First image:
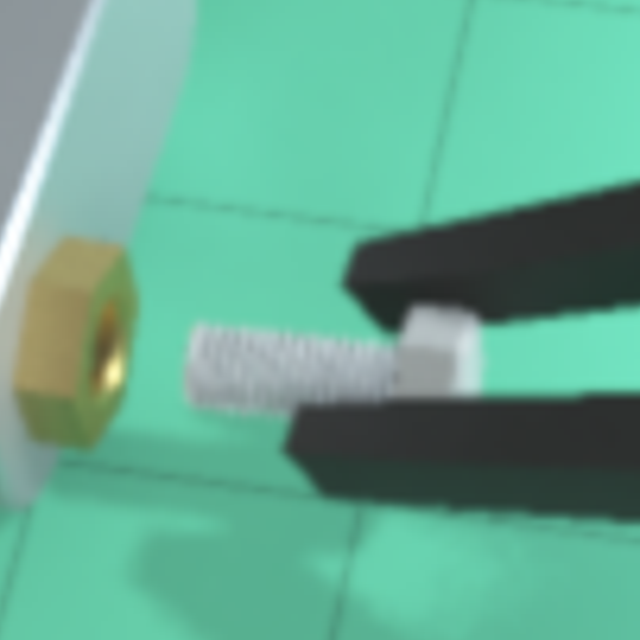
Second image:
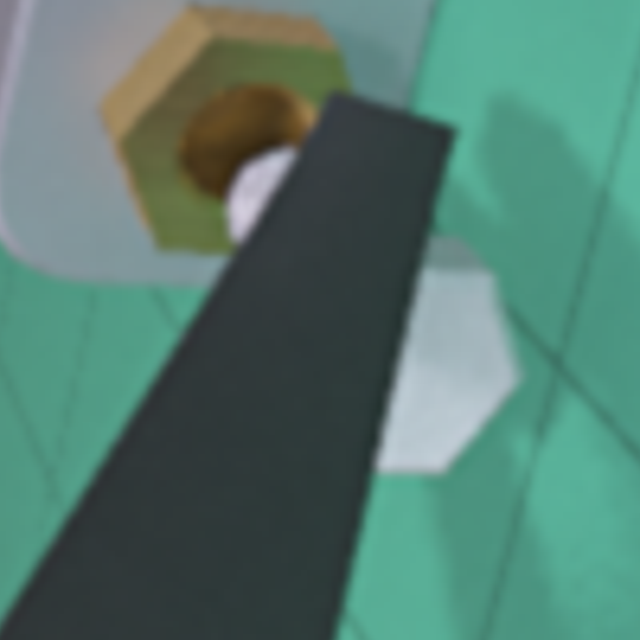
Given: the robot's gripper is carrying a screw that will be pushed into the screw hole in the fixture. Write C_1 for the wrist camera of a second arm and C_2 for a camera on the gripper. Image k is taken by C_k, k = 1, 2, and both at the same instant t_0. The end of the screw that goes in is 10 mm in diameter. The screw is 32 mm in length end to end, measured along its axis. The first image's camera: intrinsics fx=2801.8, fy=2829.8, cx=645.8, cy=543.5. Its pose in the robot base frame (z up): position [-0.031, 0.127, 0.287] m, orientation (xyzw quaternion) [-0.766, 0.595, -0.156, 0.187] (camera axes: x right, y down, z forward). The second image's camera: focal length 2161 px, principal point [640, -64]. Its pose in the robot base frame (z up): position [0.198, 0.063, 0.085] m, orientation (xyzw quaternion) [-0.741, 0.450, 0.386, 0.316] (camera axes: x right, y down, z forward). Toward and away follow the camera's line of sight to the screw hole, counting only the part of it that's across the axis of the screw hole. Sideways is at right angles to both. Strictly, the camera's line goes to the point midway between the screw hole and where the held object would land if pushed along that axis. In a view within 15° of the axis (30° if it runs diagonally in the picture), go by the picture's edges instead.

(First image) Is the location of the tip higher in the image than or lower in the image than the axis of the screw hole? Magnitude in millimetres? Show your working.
Tip at [194, 365], screw hole at [108, 349]
Gap along the axis ≈ 10.1 mm
Pushed straight in, it lands at [108, 350]
Its miss has a component of 1.0 px toward the bottom of the picture
Scale that way ≈ 8.96 px/mm
Offset = 1.0 / 8.96 = 0.1 mm
Answer: lower, 0.1 mm

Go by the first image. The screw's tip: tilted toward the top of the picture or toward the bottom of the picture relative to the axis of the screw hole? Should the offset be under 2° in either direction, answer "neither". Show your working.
Tip at [194, 365]
30 mm back along its center line: [458, 392]
If it were straight, that would be at [455, 412]
The difference has a component of 19.6 px toward the top of the picture
At about 9.05 px/mm, that's 19.6 / 9.05 = 2.2 mm
Its rear end leans asin(2.2 / 30) = 4° that way, so its tip points toward the bottom of the picture
Answer: down
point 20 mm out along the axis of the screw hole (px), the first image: [281, 380]
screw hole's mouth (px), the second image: [249, 150]
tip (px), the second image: [284, 204]
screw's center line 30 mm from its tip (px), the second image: [407, 369]
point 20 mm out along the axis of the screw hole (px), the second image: [323, 259]
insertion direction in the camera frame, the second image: [-0.44, -0.35, 0.83]
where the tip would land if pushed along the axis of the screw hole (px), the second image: [249, 151]

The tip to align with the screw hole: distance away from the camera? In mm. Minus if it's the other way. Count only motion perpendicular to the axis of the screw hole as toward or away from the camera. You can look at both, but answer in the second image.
-0.1
